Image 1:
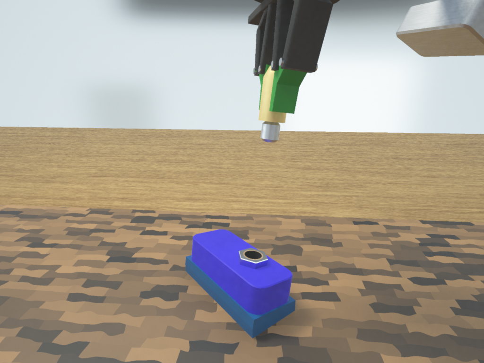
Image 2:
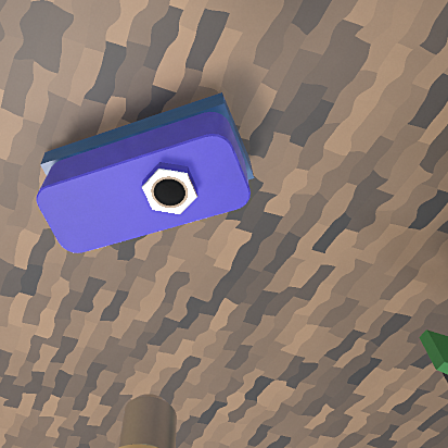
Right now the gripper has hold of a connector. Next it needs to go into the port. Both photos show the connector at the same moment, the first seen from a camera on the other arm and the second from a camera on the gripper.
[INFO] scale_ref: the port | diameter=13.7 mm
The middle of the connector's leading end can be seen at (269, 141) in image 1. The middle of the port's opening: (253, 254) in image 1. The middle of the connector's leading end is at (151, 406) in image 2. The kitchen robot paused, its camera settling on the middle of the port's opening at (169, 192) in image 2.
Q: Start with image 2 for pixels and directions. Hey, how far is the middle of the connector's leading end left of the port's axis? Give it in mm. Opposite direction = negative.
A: 0.0
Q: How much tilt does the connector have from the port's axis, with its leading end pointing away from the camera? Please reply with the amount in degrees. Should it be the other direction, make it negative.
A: 0
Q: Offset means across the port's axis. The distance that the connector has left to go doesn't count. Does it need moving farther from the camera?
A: Yes.
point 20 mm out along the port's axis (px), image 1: (256, 231)
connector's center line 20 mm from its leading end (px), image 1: (272, 112)
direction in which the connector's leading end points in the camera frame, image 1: [-0.11, 0.97, 0.24]
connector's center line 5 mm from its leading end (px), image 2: (148, 428)
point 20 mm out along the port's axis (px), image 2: (166, 223)
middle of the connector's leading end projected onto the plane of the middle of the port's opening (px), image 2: (169, 190)
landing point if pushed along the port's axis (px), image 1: (254, 254)
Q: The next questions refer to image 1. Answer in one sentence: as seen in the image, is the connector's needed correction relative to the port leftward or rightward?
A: Its needed correction is leftward.
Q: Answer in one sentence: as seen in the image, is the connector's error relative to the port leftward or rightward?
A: Its error is rightward.
